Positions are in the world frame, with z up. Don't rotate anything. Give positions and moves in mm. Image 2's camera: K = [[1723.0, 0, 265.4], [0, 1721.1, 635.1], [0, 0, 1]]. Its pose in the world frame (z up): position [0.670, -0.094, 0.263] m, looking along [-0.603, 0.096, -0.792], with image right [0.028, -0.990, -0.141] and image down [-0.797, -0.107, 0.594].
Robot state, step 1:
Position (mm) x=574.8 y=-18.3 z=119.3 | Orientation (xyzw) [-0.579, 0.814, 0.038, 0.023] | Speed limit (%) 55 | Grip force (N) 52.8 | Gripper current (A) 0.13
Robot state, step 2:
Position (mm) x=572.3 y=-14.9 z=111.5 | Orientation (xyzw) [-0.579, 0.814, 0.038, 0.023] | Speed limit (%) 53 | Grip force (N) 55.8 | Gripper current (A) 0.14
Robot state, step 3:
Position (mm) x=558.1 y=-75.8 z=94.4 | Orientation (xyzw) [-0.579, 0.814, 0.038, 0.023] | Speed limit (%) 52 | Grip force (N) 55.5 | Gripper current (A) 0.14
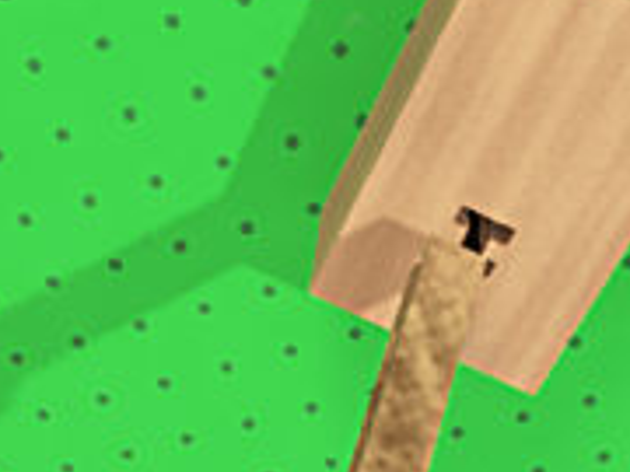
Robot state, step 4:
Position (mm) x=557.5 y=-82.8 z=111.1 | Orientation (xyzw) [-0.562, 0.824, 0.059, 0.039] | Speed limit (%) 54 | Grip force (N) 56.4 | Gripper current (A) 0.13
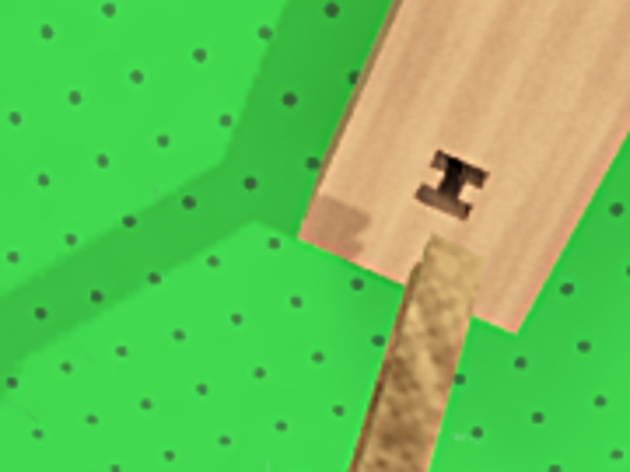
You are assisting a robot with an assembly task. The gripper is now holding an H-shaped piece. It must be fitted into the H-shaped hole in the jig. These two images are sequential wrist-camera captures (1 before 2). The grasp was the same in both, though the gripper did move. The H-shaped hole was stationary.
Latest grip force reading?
56.4 N

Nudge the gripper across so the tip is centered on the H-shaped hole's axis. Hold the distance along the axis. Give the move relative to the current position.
x=0.4 y=1.0 z=0.0

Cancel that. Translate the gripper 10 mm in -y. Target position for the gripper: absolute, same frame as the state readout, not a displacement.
x=557.5 y=-92.8 z=111.1

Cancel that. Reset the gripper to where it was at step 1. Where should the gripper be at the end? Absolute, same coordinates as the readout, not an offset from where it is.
x=574.8 y=-18.3 z=119.3
